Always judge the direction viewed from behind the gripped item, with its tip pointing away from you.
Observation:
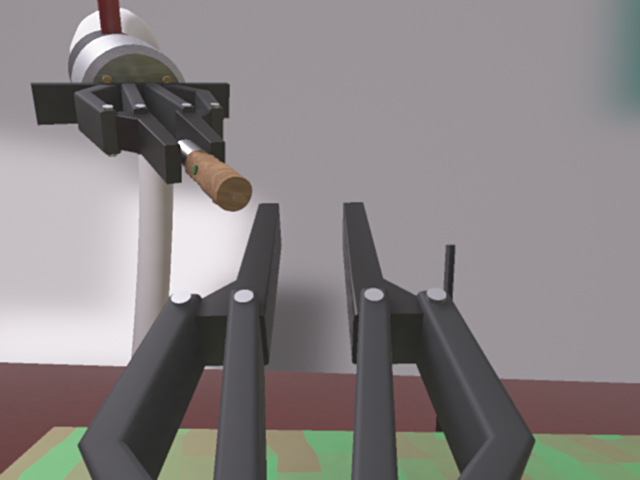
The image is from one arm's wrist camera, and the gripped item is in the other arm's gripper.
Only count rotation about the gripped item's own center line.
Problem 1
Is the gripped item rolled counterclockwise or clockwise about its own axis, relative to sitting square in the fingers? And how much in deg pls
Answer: counterclockwise, 17 degrees
